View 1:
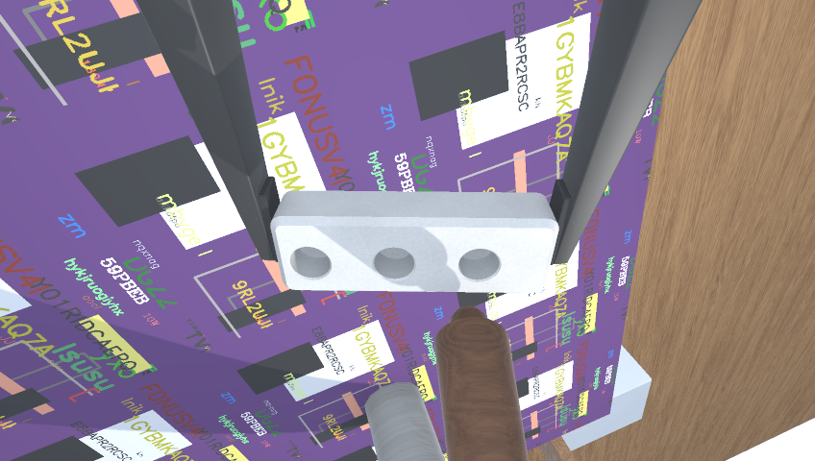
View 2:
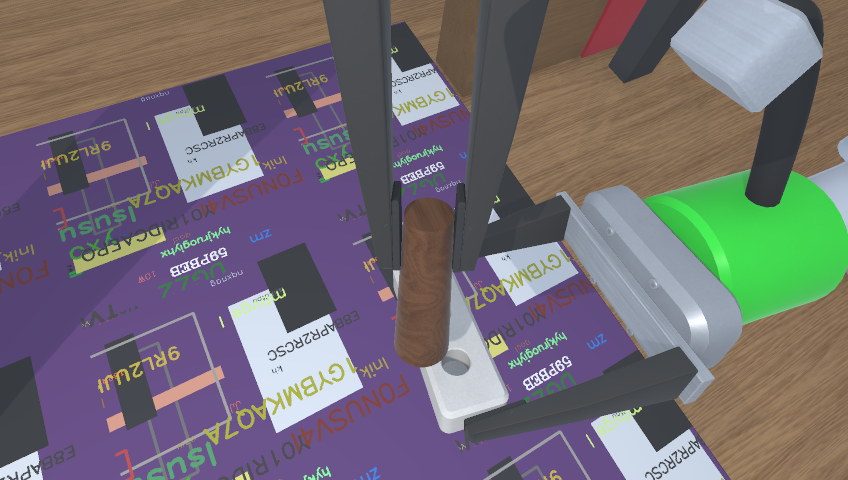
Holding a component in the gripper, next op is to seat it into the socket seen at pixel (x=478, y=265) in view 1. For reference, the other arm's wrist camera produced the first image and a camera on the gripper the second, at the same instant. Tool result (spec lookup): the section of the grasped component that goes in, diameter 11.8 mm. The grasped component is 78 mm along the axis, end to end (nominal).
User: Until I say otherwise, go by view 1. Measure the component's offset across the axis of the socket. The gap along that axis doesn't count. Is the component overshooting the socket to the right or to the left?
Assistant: left

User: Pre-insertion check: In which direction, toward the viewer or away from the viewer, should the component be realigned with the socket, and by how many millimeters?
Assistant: Toward the viewer, 14 mm
